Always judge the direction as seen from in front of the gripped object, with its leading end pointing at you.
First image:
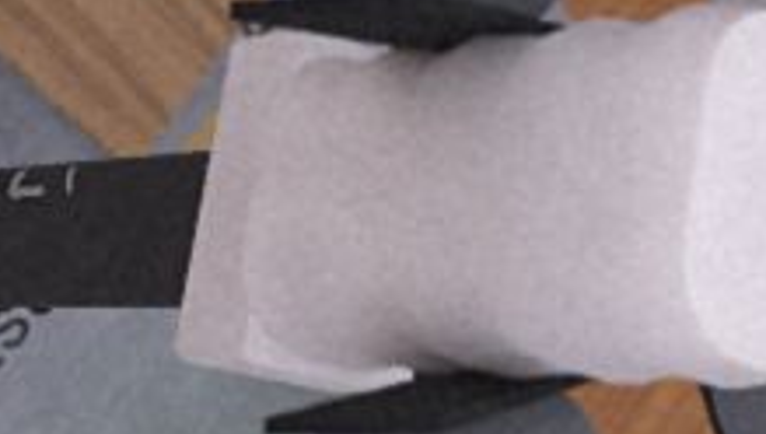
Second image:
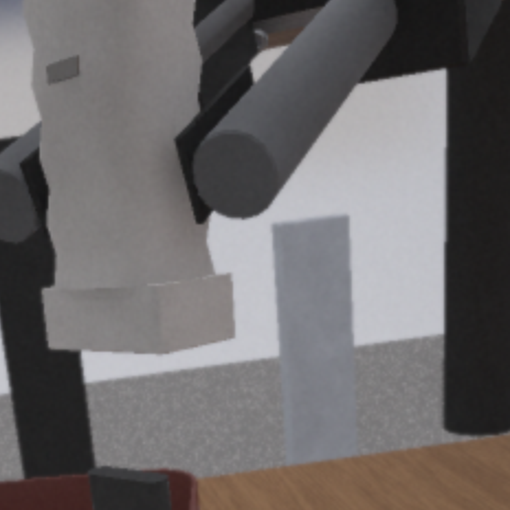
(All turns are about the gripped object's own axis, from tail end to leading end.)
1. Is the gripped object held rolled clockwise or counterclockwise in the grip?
Counterclockwise
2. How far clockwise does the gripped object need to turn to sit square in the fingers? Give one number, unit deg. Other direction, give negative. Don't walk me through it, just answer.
+17
